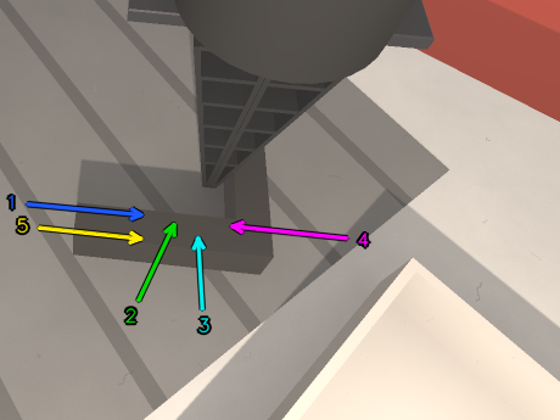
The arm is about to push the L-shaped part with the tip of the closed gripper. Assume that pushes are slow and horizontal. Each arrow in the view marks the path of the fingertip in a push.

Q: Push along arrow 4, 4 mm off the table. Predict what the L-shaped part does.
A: It slides along with almost no turn.
